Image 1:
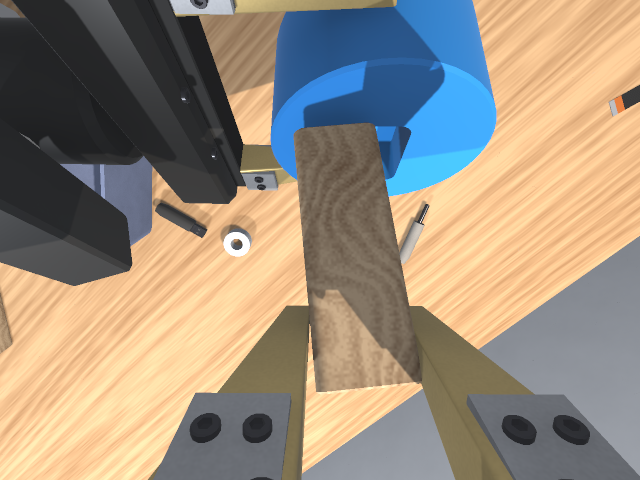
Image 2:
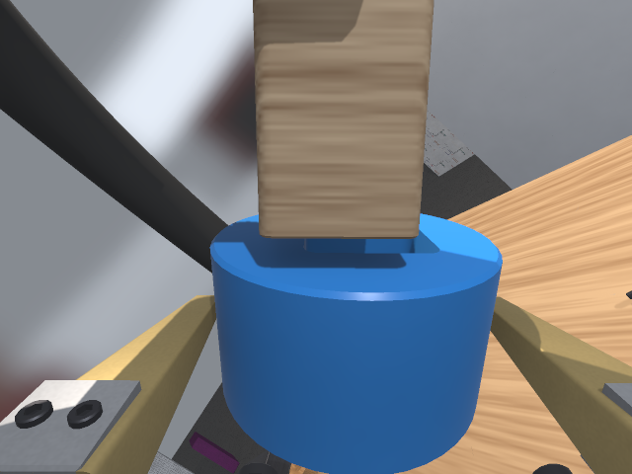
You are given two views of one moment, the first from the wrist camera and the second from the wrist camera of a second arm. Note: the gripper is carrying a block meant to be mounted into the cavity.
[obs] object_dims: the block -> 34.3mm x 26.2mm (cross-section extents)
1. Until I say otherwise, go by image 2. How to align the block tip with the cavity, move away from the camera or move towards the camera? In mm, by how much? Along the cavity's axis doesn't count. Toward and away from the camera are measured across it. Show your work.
Image 2: leading end at (335,228), cavity at (366,237)
Image 1: leading end at (332,155), cavity at (366,156)
Let g be the gap along the axis, d the offset away from image 2's camera, and s the offset to the right in image 2
s ≈ -8.0 mm
In image 2 it looks 1.7 mm out along the axis: 0.96 g + 0.29 d + 0.01 s = 1.7
In image 1 it looks -11.9 mm across the axis (right is positive): 0.96 d - 0.27 s = -11.9
Solving: g = 6.3 mm, d = -14.6 mm
Answer: 14.6 mm away

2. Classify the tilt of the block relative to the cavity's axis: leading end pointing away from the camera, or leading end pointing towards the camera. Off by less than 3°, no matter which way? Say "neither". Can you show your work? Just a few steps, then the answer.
If it were straight, the block would be seen about 74° from end-on
It's seen about 80° from end-on
Its rear end leans 80 - 74 = 6° away from the camera, so its leading end points towards the camera
Answer: towards

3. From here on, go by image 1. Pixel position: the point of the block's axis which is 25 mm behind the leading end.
(341,220)

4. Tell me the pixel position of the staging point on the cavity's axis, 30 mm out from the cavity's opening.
(370,228)

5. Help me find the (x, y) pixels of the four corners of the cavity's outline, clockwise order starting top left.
(333,126), (414,126), (393,179), (330,179)

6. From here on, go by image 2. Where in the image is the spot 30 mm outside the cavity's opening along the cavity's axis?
(372,127)

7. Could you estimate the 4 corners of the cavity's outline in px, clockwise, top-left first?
(306,224), (414,225), (444,253), (303,252)

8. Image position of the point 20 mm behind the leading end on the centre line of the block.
(337,143)

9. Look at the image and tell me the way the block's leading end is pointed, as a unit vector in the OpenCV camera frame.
[-0.01, 0.98, 0.19]

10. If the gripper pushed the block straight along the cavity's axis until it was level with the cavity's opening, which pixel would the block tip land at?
(335,252)

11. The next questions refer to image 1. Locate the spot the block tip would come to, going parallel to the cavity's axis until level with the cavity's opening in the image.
(332,141)

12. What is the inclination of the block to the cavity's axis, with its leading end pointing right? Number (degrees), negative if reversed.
-6

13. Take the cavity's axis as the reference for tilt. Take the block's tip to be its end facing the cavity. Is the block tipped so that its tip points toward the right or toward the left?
Its tip points toward the left.

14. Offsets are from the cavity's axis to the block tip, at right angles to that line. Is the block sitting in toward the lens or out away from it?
in

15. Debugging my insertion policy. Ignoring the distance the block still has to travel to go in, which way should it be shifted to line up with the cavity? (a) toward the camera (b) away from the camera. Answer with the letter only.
b

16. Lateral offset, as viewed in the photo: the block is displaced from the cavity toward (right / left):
Left

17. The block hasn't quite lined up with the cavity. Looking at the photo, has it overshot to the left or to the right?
It has overshot to the left.
